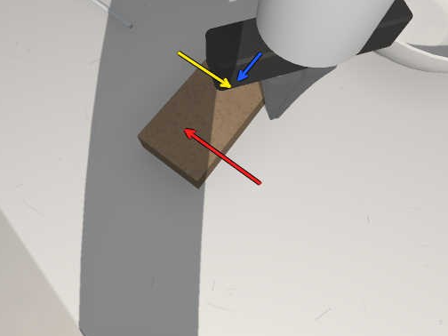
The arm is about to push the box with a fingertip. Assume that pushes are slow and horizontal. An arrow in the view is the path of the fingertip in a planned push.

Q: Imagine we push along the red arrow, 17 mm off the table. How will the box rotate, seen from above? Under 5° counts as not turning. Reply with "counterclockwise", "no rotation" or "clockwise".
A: clockwise
